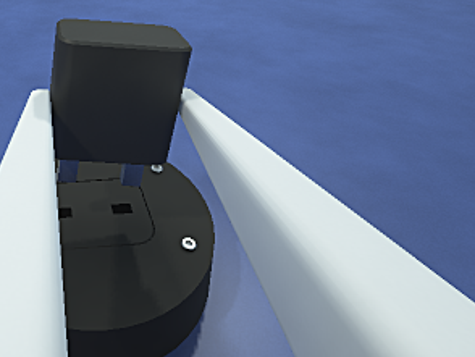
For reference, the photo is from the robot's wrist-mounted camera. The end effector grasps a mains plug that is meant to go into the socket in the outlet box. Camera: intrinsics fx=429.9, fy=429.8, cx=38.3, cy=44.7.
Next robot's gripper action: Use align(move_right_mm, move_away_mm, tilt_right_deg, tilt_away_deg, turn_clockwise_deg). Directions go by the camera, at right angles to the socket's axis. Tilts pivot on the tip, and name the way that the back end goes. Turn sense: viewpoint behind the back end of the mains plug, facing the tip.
align(-2.4, 3.6, -8, -2, -1)
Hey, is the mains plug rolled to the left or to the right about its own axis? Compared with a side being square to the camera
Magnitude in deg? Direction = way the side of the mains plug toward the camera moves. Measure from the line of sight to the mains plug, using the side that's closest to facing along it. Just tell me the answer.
Right, 13 deg
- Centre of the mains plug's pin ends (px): [98, 181]
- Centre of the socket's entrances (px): [91, 210]
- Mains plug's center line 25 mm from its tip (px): [108, 118]
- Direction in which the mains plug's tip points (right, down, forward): [-0.08, 0.93, 0.37]
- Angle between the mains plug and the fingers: 91 deg
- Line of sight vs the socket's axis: 46 deg
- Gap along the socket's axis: 17 mm
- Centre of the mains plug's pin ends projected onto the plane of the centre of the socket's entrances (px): [98, 218]
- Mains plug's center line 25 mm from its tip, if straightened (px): [96, 119]
